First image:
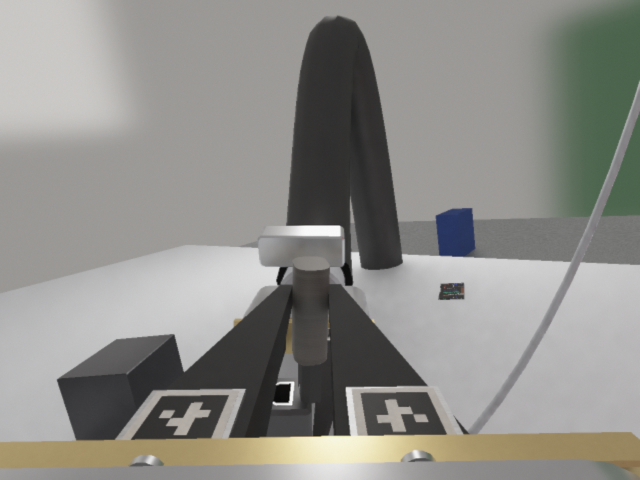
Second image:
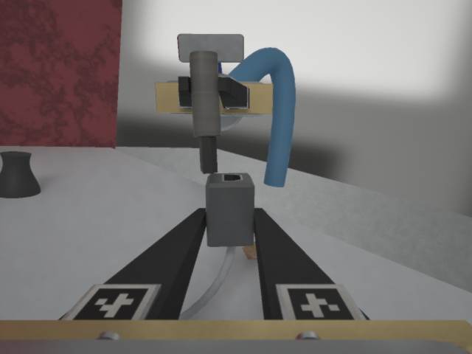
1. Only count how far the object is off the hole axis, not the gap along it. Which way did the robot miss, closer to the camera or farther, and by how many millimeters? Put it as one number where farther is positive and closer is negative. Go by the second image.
+4 mm
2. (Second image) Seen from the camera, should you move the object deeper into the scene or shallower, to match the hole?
Shallower
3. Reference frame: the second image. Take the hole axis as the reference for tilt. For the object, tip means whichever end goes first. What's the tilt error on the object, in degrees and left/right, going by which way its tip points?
1.6° right
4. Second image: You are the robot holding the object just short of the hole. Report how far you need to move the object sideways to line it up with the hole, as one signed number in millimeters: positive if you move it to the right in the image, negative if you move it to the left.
+12 mm
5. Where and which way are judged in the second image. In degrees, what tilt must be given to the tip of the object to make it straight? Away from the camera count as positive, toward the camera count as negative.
+4.0°
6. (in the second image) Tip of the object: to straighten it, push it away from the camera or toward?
Away
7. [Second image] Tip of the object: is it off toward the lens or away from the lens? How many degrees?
Toward the lens, 4.0°
